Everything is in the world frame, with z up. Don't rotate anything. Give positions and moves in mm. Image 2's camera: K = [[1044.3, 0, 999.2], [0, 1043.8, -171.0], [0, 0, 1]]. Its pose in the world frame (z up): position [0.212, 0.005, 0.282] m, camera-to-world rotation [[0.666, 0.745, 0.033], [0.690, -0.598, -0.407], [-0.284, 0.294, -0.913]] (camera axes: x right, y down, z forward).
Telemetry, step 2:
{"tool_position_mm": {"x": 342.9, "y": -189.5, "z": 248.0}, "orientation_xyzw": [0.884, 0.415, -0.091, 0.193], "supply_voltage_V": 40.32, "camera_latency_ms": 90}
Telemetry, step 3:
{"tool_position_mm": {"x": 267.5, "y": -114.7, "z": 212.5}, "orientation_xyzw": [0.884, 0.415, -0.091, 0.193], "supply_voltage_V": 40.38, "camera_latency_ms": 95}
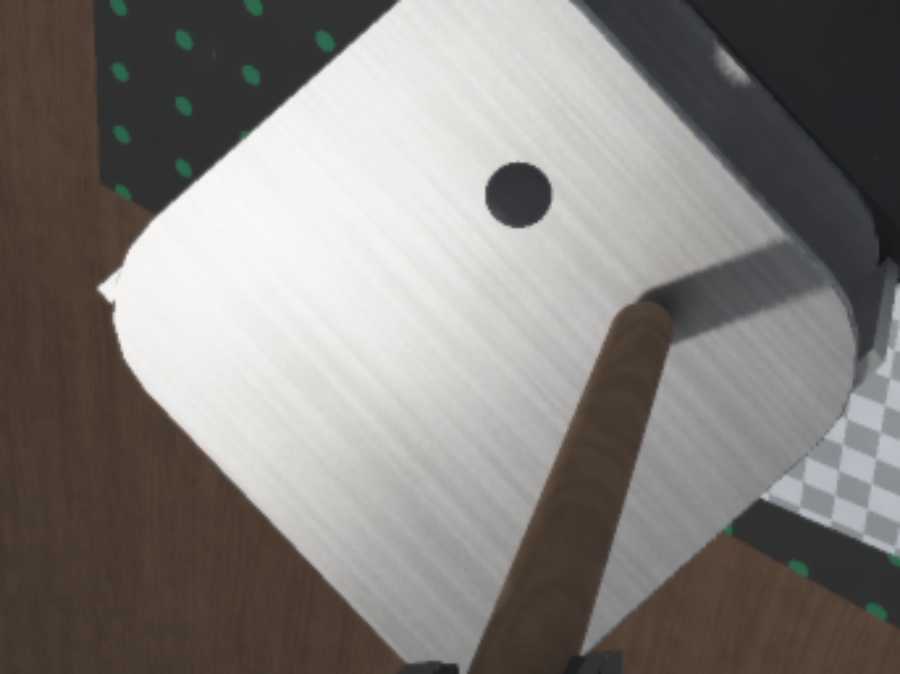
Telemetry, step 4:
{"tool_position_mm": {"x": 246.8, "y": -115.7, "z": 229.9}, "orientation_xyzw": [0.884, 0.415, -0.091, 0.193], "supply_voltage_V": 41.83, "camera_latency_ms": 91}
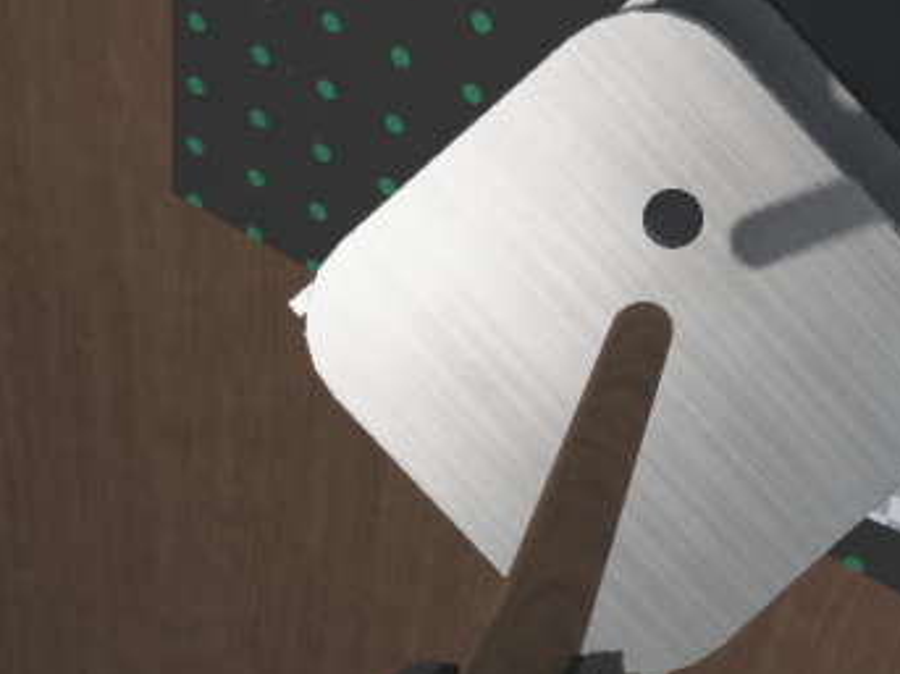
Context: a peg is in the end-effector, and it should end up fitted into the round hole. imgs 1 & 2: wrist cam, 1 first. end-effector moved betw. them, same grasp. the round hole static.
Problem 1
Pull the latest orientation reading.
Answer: [0.884, 0.415, -0.091, 0.193]

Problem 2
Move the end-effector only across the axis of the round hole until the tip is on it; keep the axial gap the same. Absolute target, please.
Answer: {"x": 238.6, "y": -109.2, "z": 226.9}

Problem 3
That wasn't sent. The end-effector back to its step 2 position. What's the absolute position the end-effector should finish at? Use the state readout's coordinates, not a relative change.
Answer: {"x": 342.9, "y": -189.5, "z": 248.0}

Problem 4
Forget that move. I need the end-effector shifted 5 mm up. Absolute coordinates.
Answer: {"x": 246.8, "y": -115.7, "z": 234.9}
